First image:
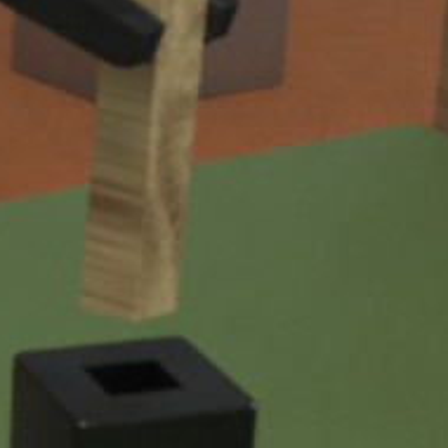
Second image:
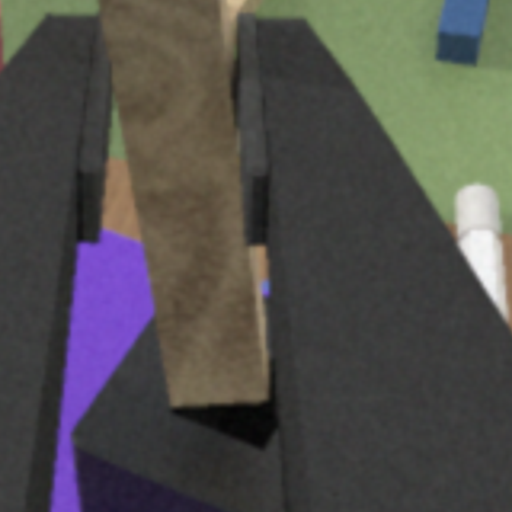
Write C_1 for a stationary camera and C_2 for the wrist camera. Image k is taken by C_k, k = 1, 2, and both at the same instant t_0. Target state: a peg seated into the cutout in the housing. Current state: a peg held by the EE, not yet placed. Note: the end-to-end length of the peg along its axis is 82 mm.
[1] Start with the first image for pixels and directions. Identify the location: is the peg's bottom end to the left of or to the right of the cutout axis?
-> Left
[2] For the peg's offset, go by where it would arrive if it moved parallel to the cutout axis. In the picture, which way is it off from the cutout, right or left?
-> left
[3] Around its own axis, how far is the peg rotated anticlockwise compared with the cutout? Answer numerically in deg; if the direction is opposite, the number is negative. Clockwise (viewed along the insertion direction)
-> 27.9
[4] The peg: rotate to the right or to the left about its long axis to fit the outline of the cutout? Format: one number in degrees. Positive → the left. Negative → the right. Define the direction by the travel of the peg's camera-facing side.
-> 27.9
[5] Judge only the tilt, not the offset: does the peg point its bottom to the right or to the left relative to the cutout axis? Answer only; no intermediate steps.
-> Left
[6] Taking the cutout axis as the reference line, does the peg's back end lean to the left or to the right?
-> Right
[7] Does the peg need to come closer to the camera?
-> Yes.
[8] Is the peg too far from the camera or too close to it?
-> Too far from the camera, by 3.0 mm.
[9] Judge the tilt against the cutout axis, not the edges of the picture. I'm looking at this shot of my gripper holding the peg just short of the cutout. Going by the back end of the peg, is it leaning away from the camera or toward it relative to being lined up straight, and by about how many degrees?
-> Away from the camera, 3.8°
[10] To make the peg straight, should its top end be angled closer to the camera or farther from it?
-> It should be angled closer to the camera.
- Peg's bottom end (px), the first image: (127, 308)
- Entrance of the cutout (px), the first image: (132, 377)
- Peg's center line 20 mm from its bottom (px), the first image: (143, 133)
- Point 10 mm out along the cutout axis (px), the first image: (137, 293)
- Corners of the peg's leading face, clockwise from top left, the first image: (79, 305), (123, 293), (175, 310), (132, 322)
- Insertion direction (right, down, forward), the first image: [-0.01, 0.92, 0.40]
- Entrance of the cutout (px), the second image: (240, 392)
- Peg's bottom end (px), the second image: (219, 364)
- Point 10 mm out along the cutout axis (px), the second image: (239, 315)
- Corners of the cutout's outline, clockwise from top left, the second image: (218, 337), (309, 374), (263, 449), (169, 411)
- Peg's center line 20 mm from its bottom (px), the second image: (194, 197)
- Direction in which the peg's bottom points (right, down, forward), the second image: [0.09, 0.70, 0.71]
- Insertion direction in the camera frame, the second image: [0.01, 0.71, 0.70]
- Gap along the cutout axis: 7.1 mm
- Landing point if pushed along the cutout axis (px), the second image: (220, 418)
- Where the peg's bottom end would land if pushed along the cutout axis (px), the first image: (124, 366)
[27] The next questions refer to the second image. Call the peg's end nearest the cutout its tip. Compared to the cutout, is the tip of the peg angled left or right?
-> Right.
